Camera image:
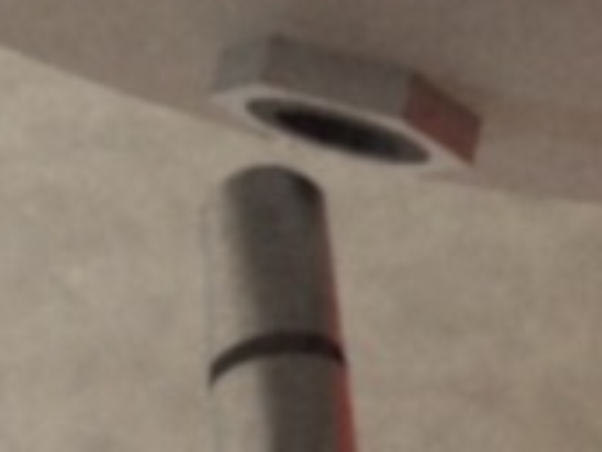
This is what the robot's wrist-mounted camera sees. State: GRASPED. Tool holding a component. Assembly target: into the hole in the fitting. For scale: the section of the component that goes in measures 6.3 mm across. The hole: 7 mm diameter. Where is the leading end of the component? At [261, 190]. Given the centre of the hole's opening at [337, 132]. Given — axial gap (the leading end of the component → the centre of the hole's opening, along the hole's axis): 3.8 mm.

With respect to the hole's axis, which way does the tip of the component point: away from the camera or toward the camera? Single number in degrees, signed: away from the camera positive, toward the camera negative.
+26

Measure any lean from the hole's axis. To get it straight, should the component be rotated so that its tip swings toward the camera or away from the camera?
Toward the camera

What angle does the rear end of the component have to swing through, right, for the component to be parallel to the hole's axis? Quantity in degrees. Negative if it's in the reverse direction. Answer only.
-19

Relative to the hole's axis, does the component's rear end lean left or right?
Right

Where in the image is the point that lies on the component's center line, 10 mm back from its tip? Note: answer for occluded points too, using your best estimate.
[279, 390]

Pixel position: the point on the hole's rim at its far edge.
[332, 144]

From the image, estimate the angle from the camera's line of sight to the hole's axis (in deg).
79

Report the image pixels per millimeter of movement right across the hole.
19.2

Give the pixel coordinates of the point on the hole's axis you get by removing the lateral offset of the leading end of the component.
[317, 207]

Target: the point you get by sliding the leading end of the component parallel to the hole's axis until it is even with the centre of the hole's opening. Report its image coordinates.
[282, 115]
